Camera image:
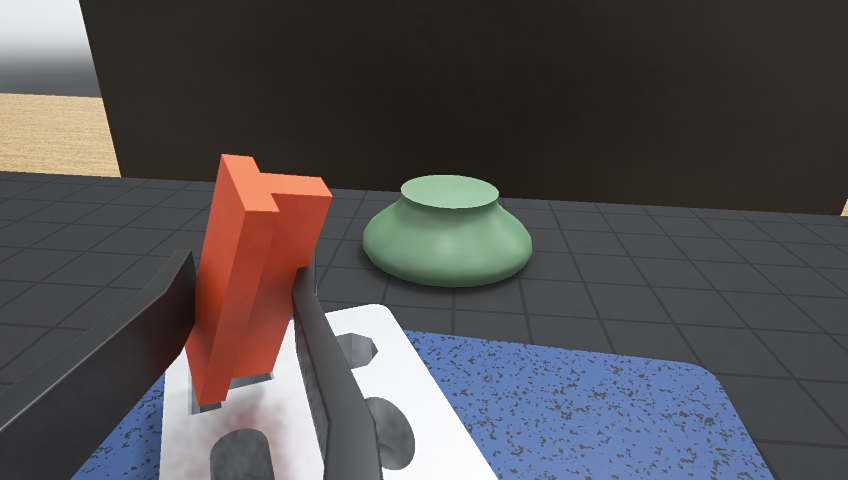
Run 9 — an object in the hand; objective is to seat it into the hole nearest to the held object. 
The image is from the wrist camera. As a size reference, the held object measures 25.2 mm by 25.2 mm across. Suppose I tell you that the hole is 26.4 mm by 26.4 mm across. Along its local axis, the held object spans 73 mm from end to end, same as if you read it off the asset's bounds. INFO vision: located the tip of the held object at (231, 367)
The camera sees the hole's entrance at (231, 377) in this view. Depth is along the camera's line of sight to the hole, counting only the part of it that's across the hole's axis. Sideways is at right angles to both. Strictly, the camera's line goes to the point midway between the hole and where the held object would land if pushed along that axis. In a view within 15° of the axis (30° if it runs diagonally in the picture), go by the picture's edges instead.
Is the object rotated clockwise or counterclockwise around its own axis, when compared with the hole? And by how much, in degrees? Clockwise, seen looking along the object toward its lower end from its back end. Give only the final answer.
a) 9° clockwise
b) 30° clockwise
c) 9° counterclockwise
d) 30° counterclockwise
c

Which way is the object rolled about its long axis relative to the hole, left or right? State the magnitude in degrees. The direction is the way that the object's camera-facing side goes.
Right, 9°

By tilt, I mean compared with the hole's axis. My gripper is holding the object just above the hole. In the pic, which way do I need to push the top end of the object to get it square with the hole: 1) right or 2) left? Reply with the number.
2

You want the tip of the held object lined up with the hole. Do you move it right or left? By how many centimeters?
Left, 0.1 cm

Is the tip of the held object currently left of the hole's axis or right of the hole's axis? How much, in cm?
Right, 0.1 cm

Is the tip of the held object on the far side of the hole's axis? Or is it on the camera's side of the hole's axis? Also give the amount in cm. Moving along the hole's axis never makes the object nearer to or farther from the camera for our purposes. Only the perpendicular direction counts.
Camera's side, 0.8 cm

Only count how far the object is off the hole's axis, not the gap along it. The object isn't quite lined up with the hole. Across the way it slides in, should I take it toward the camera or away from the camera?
away

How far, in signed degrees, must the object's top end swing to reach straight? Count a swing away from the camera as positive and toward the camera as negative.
+15°

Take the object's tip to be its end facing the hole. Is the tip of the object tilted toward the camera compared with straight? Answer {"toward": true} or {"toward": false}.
{"toward": false}
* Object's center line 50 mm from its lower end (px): (263, 252)
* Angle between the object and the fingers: 86°
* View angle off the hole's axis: 51°
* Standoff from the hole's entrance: 1.1 cm
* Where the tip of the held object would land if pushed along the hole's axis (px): (235, 391)
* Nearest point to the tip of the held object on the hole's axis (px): (227, 353)
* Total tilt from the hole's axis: 21°
